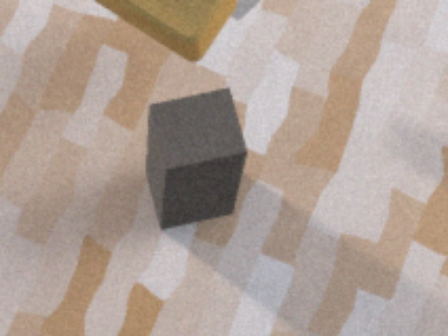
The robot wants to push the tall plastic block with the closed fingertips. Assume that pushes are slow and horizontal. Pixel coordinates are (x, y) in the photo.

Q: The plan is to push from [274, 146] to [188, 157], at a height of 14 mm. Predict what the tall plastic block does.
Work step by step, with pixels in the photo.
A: In the photo, it goes mostly left.
The center of mass is at [193, 162]. Projected to the push's height, it's at [190, 179].
The push's line passes above the center of mass.
Pushing left, above the center of mass, turns it counterclockwise.
Answer: It slides, and turns counterclockwise by about 45° (seen from above).
